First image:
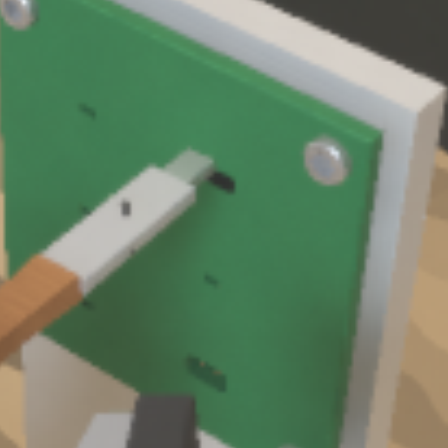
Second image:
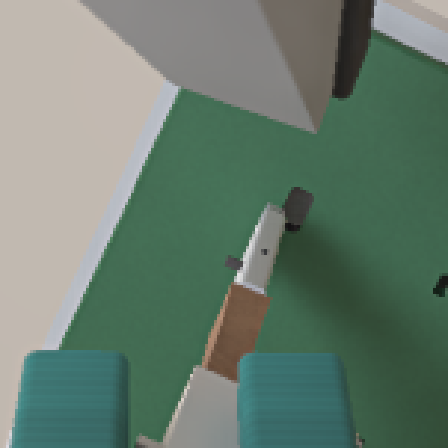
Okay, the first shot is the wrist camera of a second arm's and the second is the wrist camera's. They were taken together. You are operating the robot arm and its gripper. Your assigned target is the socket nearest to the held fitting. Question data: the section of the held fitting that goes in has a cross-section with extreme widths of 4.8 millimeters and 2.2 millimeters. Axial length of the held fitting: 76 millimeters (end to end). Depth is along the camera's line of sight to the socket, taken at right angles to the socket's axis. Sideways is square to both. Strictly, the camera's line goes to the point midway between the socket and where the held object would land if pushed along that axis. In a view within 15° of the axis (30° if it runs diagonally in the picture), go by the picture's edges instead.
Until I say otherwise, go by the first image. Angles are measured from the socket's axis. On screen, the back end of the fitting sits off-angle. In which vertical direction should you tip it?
Up
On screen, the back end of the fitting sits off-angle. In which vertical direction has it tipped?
Down
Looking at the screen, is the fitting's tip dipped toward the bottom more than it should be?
No
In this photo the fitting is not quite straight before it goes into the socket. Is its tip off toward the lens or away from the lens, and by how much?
Toward the lens, 3.8°
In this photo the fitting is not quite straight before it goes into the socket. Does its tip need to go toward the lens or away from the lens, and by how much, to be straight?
Away from the lens, 3.8°
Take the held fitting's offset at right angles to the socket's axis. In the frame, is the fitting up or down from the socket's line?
It's up from the line in the frame.
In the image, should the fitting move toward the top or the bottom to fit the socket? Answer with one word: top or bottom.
bottom
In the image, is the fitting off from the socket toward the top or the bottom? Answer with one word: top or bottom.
top
